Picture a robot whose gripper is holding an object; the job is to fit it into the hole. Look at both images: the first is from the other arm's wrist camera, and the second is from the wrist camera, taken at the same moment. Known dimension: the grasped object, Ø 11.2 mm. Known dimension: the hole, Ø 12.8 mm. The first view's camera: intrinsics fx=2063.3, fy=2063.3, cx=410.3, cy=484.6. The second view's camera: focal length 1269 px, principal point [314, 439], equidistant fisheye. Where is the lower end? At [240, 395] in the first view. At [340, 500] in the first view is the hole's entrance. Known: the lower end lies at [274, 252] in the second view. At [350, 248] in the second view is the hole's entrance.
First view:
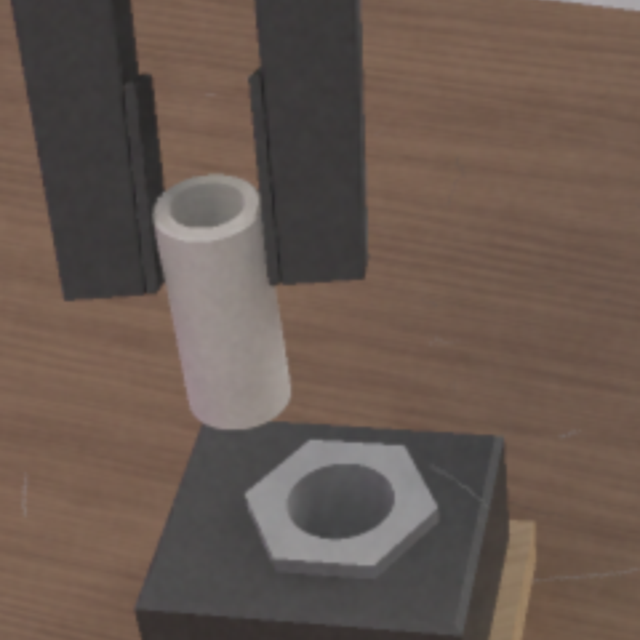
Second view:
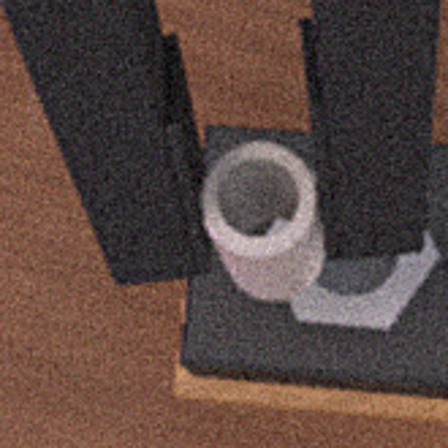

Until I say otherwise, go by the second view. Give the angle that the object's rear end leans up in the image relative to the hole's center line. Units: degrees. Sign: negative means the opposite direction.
0

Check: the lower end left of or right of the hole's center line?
Left

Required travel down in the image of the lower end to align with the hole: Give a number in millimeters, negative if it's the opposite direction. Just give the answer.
-4.7

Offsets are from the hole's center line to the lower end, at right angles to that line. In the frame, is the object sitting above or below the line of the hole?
Below
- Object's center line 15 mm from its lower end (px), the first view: [221, 288]
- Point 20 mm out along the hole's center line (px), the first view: [323, 372]
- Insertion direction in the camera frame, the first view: [0.07, 0.72, 0.69]
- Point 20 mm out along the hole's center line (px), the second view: [350, 212]
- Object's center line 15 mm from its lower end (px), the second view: [265, 222]
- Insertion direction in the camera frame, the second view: [0.03, 0.05, 1.00]
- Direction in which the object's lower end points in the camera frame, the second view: [0.03, 0.05, 1.00]
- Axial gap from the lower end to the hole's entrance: 20.8 mm
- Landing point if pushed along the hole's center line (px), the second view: [284, 284]
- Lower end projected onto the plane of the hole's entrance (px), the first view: [263, 528]
